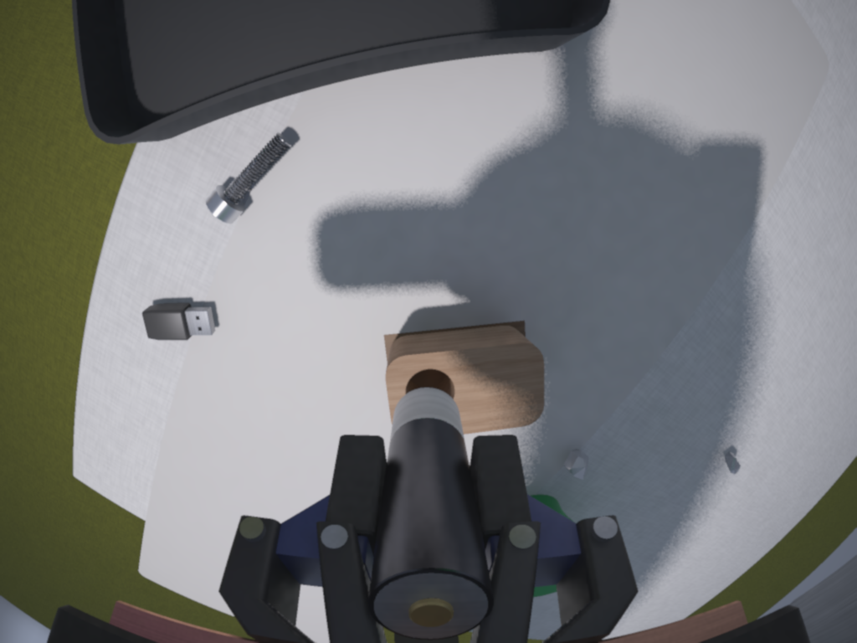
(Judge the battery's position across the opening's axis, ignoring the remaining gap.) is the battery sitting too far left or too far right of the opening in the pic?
too far left
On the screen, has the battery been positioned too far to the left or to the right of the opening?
It has been positioned too far to the left.
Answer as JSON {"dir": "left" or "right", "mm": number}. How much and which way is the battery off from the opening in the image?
{"dir": "left", "mm": 2}
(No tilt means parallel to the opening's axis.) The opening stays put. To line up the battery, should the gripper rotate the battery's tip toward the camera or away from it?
Rotate the tip 2° away from the camera.
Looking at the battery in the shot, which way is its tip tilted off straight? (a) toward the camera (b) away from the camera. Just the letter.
a
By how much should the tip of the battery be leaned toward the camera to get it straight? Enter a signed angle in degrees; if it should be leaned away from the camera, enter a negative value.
-2°
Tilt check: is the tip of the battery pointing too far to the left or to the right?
right
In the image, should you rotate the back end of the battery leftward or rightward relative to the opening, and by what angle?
Rightward, 2°
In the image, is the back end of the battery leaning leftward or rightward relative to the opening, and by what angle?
Leftward, 2°
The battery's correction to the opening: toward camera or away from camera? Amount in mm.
Away from camera, 9 mm.
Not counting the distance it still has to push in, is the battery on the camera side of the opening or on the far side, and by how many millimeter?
On the camera side, 9 mm.
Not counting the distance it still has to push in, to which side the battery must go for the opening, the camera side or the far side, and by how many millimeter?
To the far side, 9 mm.
